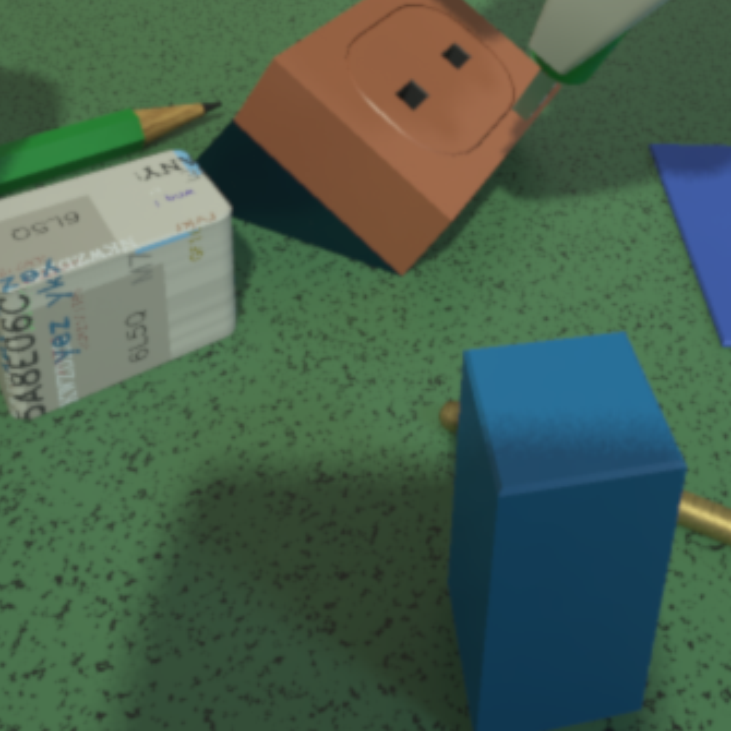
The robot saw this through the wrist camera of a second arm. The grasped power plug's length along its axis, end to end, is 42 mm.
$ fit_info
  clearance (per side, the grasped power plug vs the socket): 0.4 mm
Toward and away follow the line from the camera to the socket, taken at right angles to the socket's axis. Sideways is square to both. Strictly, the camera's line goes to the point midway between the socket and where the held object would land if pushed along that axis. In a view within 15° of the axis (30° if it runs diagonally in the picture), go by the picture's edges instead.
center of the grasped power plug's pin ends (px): [548, 81]
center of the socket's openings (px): [435, 74]
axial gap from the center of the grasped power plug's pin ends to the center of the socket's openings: 23 mm
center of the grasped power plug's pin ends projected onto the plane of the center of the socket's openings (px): [492, 145]
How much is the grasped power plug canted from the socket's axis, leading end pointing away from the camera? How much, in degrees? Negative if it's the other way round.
8
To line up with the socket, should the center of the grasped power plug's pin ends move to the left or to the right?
left
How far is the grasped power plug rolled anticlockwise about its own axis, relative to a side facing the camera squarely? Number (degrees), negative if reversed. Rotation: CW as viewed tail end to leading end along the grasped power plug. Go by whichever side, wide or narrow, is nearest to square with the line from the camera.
-3
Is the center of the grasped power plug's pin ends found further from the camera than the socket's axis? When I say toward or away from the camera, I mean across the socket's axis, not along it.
no
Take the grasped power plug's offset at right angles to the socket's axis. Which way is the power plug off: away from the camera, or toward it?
toward
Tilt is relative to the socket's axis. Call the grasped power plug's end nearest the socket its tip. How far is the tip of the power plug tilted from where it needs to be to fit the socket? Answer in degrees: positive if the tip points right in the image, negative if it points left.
+4°
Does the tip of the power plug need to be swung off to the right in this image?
No.
